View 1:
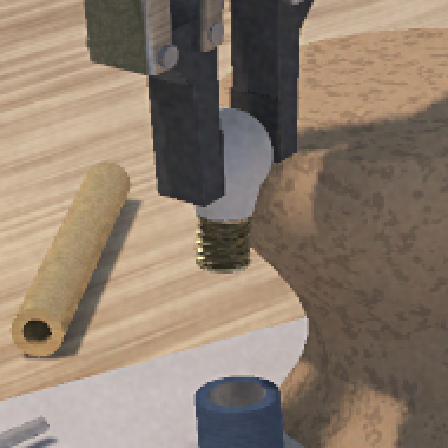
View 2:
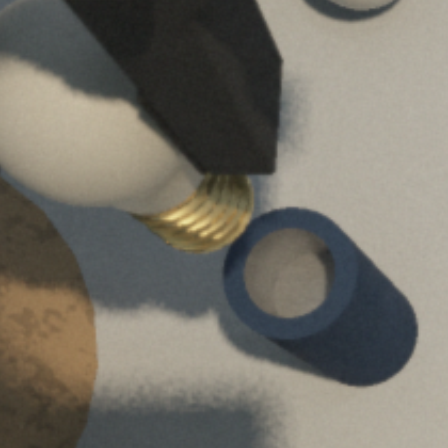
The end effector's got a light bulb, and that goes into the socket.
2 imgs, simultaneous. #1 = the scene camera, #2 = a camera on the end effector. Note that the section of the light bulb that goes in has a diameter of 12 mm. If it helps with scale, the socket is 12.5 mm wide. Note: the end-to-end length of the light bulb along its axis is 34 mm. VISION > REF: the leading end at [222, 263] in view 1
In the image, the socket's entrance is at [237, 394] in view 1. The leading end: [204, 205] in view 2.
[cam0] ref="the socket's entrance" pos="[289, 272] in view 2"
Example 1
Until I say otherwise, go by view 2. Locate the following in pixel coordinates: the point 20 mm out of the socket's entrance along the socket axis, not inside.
[235, 228]
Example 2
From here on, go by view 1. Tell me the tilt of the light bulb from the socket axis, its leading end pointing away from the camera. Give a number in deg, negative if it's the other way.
0
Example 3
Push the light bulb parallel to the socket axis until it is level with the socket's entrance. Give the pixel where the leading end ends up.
[233, 394]
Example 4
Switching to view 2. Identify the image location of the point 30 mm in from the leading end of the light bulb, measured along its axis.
[52, 69]
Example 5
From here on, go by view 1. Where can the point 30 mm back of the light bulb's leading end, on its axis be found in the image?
[226, 129]
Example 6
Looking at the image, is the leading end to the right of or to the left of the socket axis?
left
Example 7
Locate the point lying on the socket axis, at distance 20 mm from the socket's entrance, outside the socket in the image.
[230, 308]
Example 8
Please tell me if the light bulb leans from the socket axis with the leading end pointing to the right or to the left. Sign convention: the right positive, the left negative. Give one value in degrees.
-6
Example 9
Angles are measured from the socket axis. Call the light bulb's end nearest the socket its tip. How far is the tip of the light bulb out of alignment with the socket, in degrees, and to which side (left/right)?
6 degrees, left
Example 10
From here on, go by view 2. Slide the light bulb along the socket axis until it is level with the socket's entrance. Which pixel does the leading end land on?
[293, 277]
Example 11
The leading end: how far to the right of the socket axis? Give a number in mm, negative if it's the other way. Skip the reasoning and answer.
0.6
